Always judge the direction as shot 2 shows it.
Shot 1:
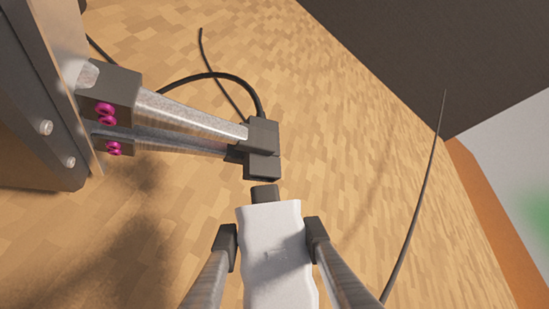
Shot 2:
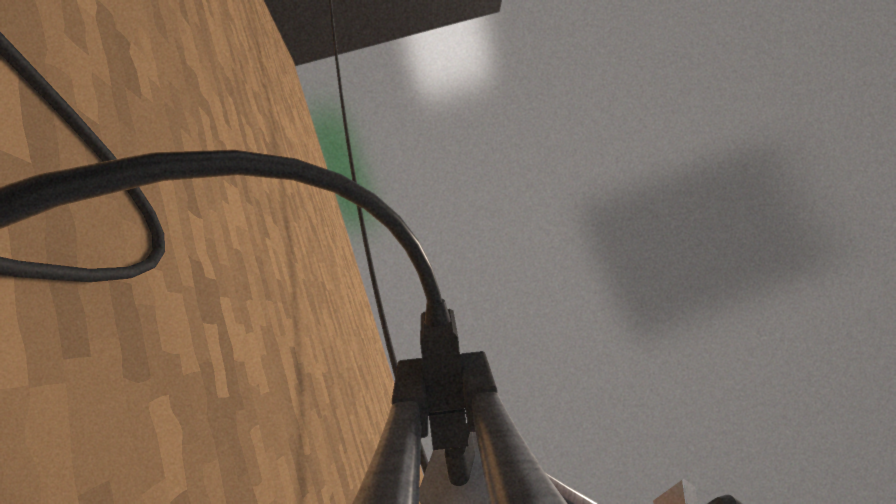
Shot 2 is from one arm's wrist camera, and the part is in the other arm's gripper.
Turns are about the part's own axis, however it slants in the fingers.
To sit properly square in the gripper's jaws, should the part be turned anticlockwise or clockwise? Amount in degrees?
Clockwise, 9°
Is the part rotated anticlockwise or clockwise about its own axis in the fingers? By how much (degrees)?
Anticlockwise, 9°
